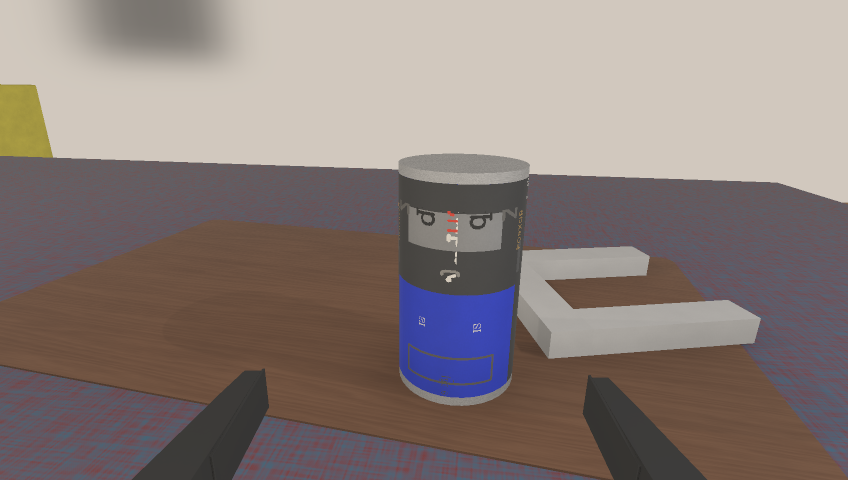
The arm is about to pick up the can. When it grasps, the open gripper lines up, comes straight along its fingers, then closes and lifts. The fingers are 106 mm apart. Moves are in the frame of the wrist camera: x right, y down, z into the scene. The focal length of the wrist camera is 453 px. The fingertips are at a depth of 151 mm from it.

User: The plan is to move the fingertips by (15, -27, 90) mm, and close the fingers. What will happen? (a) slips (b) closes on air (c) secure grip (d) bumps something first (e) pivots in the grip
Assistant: c

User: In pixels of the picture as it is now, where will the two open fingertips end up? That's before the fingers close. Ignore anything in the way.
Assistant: (353, 281) and (552, 284)

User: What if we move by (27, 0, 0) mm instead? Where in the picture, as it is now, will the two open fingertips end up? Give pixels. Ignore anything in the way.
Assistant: (347, 387) and (666, 394)

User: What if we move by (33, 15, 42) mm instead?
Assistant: (377, 391) and (626, 396)

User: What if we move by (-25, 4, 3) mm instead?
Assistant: (196, 396) and (507, 403)

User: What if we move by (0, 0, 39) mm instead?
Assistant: (299, 357) and (551, 362)

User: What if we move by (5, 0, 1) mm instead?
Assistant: (283, 387) and (600, 393)

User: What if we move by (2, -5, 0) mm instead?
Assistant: (273, 372) and (591, 379)

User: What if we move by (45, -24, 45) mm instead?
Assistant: (407, 297) and (652, 302)

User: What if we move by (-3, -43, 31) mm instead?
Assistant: (286, 256) and (550, 261)
